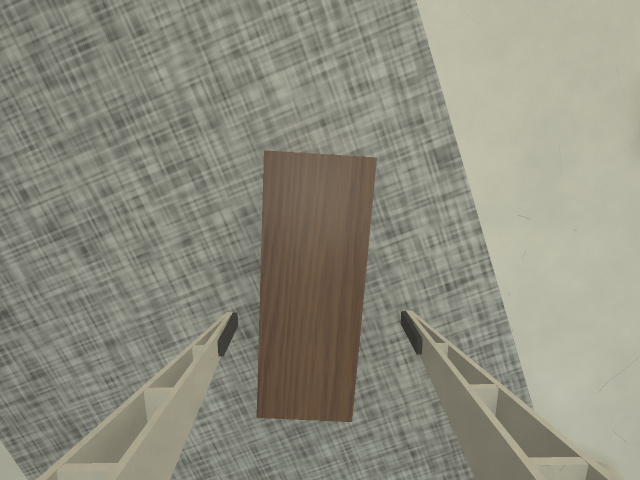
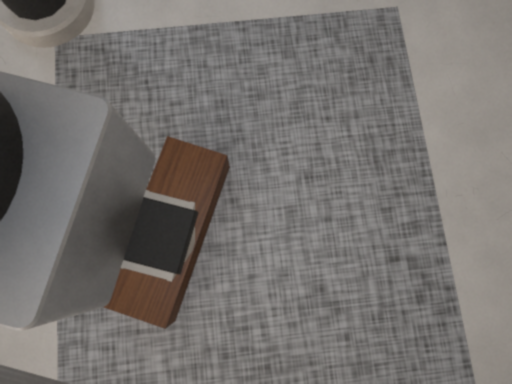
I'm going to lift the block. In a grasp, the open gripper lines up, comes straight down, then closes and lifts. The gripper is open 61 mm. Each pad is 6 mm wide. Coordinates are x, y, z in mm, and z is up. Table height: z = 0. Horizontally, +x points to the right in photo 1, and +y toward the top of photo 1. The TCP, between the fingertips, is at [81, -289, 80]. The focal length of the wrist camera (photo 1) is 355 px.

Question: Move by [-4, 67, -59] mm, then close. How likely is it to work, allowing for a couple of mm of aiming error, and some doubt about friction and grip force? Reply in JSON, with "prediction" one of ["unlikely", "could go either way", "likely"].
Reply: {"prediction": "unlikely"}
